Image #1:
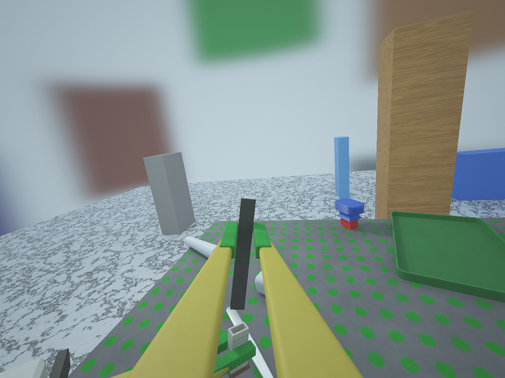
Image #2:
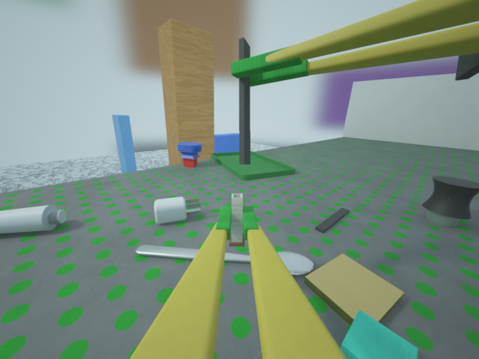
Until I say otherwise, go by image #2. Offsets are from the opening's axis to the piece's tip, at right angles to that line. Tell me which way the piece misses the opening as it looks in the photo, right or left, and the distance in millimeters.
Right, 5 millimeters

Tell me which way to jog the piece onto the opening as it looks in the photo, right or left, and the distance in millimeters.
Left, 5 millimeters

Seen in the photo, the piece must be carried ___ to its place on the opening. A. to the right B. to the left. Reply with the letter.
B

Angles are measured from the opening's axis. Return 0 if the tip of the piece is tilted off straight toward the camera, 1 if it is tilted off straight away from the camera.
0

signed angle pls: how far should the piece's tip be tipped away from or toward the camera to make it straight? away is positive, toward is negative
+5°

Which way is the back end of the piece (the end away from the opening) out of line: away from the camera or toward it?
Away from the camera

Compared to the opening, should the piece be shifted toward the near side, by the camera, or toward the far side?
Toward the far side, 5 mm.

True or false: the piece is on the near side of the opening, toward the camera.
True

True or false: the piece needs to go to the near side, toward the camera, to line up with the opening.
False
